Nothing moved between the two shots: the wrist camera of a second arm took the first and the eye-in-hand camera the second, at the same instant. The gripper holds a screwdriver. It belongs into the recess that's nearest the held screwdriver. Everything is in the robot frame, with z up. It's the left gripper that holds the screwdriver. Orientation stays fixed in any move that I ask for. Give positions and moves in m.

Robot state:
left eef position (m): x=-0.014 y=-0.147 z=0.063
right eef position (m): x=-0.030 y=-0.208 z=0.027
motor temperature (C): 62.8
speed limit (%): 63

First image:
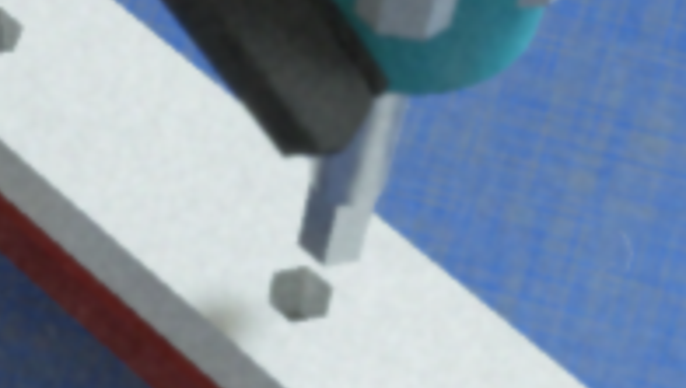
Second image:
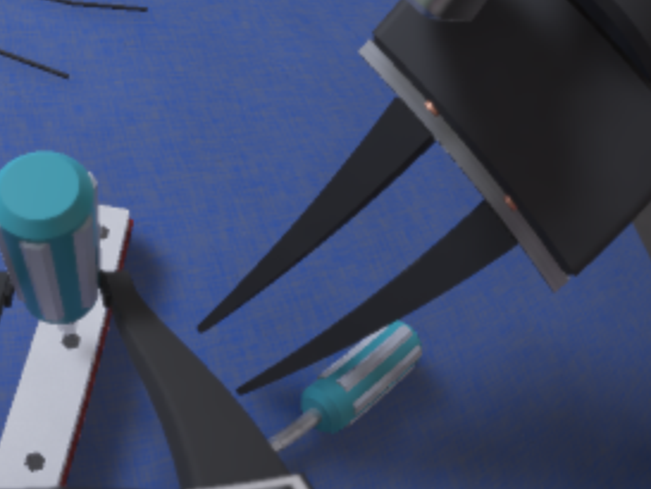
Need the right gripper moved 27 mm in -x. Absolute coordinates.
x=-0.057 y=-0.208 z=0.027
